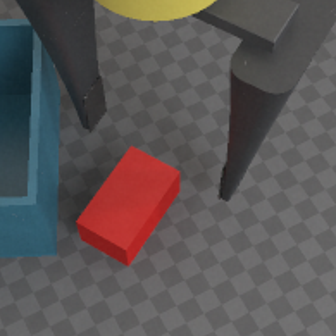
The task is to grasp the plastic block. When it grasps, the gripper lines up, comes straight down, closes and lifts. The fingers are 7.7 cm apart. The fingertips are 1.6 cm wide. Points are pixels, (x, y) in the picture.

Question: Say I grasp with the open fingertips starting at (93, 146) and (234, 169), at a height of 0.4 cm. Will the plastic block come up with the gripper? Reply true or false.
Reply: false
